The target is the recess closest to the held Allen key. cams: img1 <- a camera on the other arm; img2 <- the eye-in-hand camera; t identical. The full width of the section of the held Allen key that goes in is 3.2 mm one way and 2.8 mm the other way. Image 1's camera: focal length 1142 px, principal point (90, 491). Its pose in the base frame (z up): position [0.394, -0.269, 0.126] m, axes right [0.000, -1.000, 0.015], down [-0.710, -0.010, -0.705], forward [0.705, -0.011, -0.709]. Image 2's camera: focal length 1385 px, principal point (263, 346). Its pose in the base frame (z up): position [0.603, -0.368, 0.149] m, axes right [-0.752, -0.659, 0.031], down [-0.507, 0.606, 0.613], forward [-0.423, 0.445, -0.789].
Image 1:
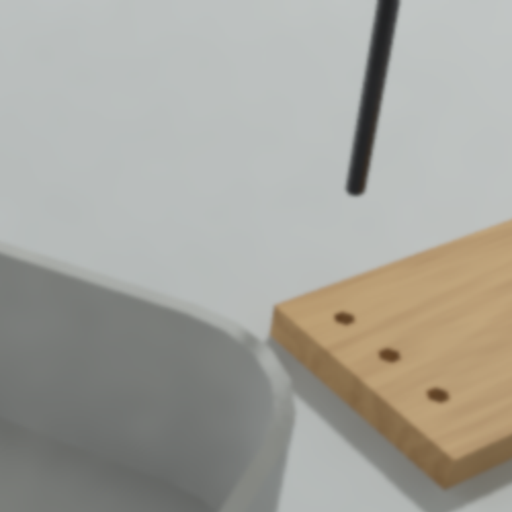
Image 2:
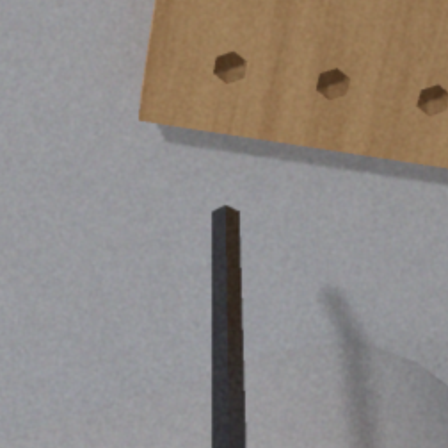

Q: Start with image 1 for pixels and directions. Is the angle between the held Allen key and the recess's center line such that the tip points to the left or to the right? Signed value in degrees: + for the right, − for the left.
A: +1
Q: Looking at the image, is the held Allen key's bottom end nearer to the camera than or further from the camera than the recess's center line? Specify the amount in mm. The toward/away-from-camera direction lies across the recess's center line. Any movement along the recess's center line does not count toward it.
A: Nearer, 2.4 mm
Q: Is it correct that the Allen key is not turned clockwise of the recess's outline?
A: Yes
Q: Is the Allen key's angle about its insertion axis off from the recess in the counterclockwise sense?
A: Yes.
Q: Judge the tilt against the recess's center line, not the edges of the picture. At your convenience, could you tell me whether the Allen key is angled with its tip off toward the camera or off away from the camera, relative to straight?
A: Away
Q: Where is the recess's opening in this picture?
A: (344, 318)
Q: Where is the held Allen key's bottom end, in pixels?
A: (354, 192)
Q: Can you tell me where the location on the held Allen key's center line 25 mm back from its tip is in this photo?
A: (382, 37)
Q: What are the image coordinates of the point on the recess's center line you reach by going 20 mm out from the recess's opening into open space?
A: (365, 218)
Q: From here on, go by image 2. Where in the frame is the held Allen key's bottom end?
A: (225, 216)
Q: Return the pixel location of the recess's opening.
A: (230, 67)
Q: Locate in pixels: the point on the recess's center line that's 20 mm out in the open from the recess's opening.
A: (232, 158)
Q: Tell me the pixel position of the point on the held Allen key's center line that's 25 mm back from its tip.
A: (228, 384)
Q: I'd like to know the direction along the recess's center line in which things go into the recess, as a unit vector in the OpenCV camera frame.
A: [-0.03, -0.61, 0.79]
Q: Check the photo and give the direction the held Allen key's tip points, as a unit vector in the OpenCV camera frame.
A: [-0.03, -0.64, 0.77]
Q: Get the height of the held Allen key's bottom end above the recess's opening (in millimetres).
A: 25.7 mm
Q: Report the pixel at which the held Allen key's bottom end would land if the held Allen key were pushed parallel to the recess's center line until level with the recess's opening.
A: (223, 94)
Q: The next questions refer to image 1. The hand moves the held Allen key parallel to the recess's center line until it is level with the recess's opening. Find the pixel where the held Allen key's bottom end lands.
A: (328, 323)
